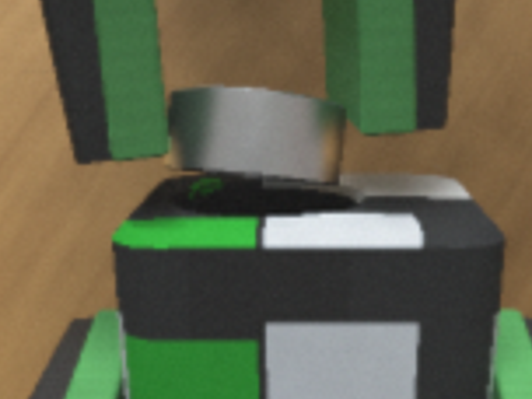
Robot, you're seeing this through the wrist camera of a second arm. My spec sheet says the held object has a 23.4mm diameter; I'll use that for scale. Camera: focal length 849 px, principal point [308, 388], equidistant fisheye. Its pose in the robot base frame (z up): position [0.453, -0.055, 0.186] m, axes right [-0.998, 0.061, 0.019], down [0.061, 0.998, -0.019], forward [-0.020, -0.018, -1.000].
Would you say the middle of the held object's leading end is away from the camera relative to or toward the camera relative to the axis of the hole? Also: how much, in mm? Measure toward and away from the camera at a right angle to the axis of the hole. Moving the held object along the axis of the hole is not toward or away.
Can't tell exactly from this view: probably between 11.0 mm toward and 0.0 mm. I'd look again from closer, or from another side.

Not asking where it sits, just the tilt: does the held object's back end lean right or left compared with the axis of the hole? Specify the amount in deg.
Right, 7°

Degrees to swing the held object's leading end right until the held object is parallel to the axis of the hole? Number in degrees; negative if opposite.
7

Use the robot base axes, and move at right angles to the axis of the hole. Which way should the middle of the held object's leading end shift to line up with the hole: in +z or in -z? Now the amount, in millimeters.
Can't tell exactly from this view: somewhere between 5.0 mm -z and 7.0 mm +z. A closer look or another angle would help.

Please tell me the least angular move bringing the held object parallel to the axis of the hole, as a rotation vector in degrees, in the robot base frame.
[-12, 3, 6]

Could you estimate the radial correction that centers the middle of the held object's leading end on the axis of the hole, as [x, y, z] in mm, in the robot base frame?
[-2.4, -0.9, -2.2]

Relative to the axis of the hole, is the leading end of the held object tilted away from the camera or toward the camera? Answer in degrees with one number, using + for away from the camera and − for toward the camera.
-12

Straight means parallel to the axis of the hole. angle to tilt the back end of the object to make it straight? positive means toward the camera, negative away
+12°

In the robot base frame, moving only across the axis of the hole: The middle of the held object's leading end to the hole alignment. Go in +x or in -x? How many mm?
-x, 2.4 mm
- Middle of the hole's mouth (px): [269, 196]
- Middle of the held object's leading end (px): [250, 175]
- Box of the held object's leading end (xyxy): [162, 167, 338, 185]
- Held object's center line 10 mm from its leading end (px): [259, 101]
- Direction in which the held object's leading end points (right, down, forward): [-0.11, 0.97, 0.21]
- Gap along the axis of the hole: 3.3 mm
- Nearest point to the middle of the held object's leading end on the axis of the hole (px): [268, 172]
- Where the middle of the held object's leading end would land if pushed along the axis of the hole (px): [251, 200]
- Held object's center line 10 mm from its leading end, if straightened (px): [249, 100]
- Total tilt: 14°
